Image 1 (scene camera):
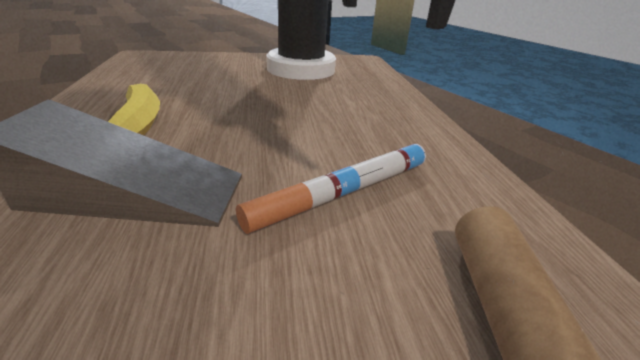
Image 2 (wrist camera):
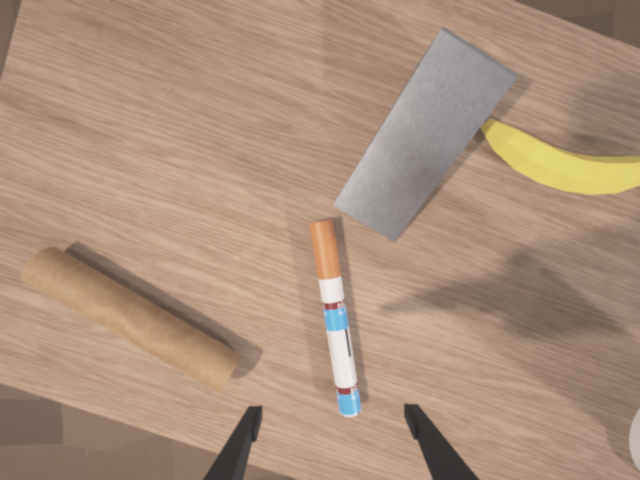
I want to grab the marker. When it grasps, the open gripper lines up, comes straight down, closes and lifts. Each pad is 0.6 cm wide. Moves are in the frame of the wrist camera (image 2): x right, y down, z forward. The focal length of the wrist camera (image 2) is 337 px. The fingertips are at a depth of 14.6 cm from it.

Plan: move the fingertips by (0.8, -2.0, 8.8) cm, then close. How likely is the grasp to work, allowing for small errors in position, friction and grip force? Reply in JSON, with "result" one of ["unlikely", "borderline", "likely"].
{"result": "unlikely"}
